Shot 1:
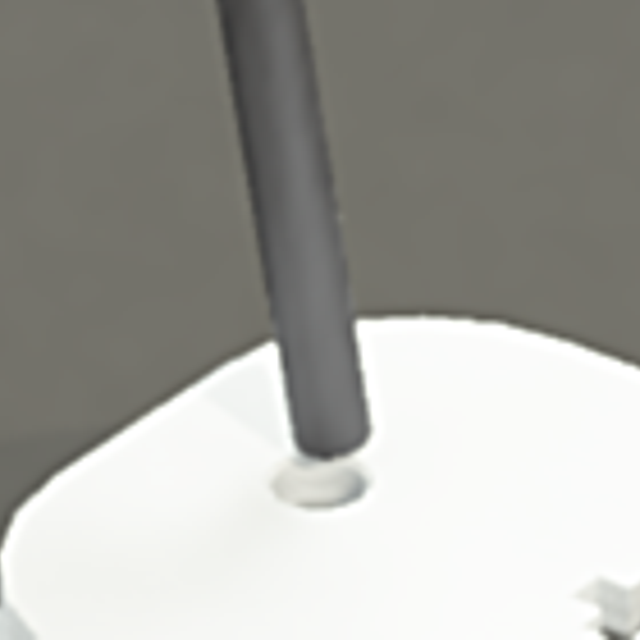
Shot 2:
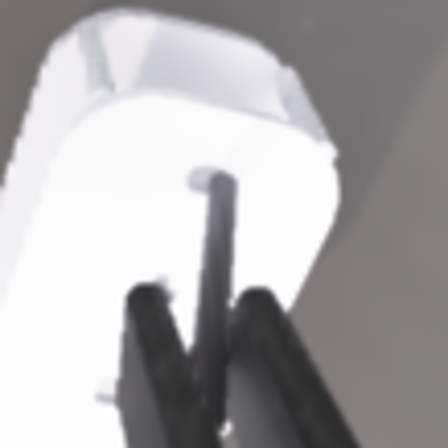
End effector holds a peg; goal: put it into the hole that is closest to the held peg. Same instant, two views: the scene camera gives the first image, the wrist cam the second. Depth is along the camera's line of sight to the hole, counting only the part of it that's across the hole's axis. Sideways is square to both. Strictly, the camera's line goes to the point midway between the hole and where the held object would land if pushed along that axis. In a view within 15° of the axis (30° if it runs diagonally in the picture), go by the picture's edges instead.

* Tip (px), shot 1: (332, 432)
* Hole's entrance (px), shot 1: (319, 480)
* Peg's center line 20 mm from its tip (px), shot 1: (292, 194)
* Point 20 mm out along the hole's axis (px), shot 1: (325, 207)
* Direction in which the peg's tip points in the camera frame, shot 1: [0.11, 0.87, 0.48]
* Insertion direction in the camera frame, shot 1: [-0.03, 0.95, 0.31]
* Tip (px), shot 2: (223, 185)
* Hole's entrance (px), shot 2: (204, 180)
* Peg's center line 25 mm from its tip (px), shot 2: (217, 259)
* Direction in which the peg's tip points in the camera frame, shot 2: [0.24, -0.41, 0.88]
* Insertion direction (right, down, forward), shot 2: [0.01, -0.48, 0.88]
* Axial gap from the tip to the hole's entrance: 0.0019 m
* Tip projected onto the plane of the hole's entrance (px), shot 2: (221, 179)
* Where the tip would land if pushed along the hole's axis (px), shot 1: (332, 457)
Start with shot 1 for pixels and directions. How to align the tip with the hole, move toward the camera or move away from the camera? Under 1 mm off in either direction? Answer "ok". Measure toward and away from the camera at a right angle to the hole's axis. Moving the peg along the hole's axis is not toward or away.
Toward
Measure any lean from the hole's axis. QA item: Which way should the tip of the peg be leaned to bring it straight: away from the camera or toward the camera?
The tip should be leaned 11° toward the camera.
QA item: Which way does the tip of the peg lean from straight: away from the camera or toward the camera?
The tip leans 11° away from the camera.
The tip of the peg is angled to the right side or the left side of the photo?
It is angled to the right side.
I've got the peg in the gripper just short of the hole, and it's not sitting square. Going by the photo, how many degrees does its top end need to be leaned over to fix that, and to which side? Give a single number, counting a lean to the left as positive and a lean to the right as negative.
-8°
